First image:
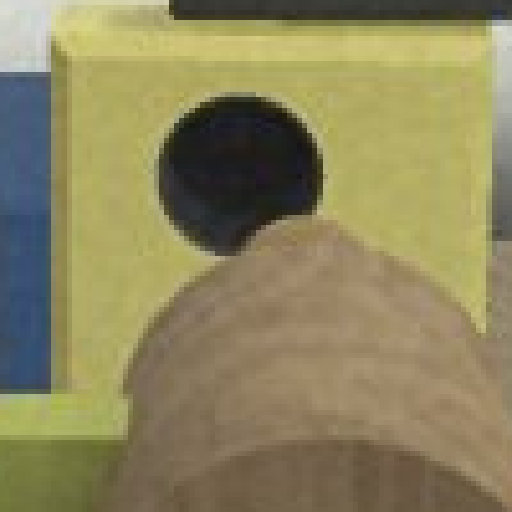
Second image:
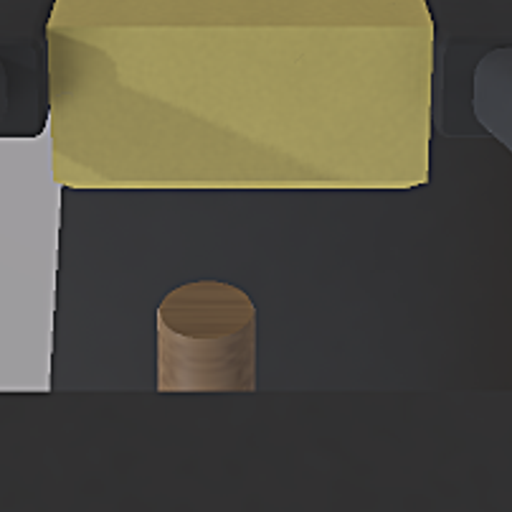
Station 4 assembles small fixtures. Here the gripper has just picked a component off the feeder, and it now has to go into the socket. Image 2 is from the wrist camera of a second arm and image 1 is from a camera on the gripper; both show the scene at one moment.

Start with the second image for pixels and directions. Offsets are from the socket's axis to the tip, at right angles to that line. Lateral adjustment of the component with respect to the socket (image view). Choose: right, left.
Left

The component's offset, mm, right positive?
2 mm

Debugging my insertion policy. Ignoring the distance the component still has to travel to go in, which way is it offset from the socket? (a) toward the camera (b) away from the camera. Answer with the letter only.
a

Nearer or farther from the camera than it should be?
nearer

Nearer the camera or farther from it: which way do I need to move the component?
Farther from it.
